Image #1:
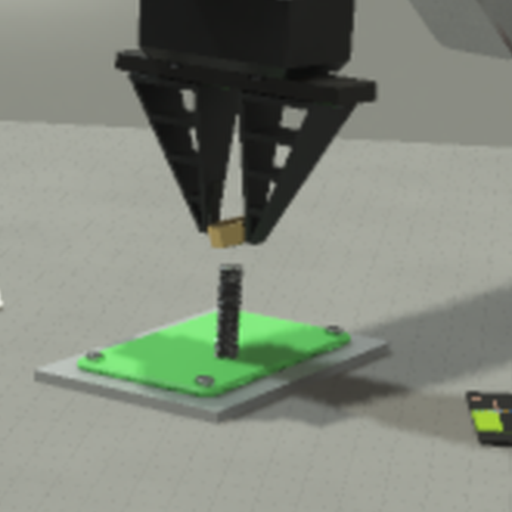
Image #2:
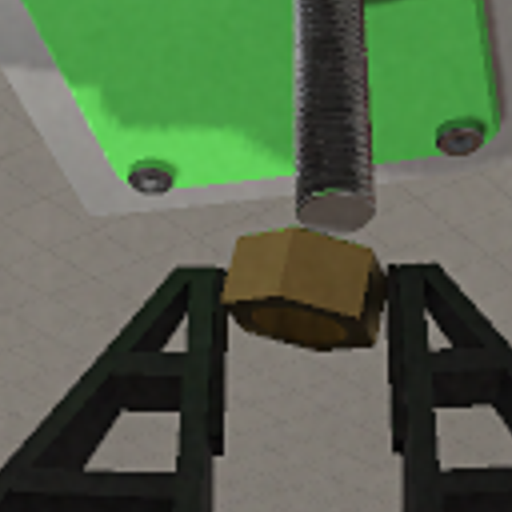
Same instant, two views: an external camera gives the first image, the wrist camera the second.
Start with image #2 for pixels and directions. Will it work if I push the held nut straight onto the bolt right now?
No. Tilt the held nut's back end 12° right and 9° toward the camera, pivoting on its leading end. Shift the held nut 2.1 mm right and 3.3 mm away from the camera. Then push it straight on.
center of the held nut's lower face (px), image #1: [234, 242]
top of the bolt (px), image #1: [231, 265]
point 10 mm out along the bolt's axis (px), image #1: [233, 234]
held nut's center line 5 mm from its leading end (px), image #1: [231, 227]
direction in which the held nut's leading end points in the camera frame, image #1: [0.25, 0.93, 0.28]
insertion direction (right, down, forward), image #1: [-0.01, 0.94, 0.35]
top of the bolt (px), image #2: [335, 215]
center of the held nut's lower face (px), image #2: [314, 257]
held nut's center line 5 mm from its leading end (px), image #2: [303, 307]
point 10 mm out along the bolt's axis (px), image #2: [337, 305]
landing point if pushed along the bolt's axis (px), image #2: [313, 197]
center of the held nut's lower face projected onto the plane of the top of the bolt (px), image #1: [233, 263]
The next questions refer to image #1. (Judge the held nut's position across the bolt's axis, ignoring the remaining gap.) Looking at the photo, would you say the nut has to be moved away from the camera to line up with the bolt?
No
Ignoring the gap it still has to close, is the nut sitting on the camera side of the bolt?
No
